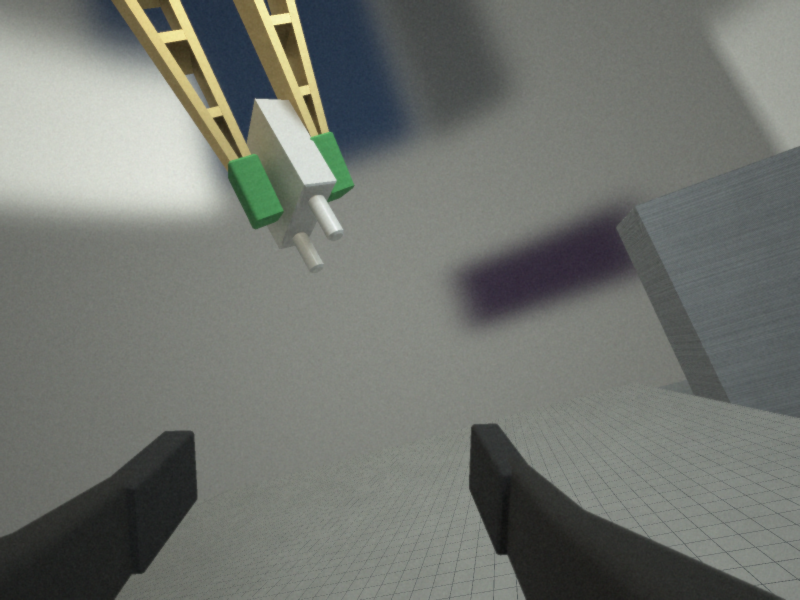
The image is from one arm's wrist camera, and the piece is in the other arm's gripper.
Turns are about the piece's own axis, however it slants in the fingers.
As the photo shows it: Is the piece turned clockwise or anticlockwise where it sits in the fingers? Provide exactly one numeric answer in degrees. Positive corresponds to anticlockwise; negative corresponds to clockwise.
-17
